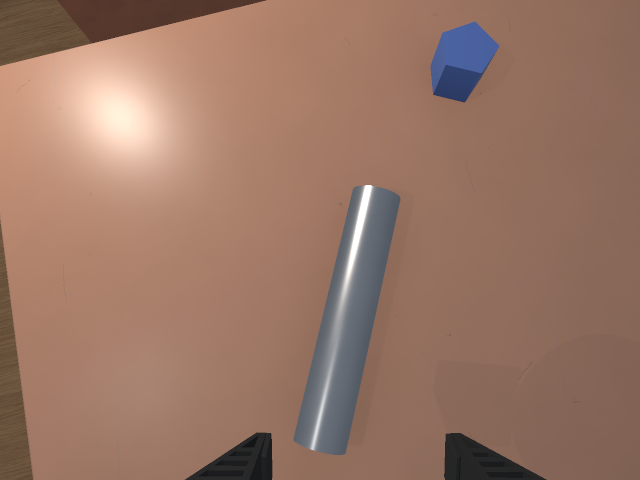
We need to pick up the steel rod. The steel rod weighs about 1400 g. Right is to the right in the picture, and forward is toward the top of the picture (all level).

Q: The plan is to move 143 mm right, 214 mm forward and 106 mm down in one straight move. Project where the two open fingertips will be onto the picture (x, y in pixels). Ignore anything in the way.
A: [508, 77] and [603, 76]

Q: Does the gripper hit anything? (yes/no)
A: no
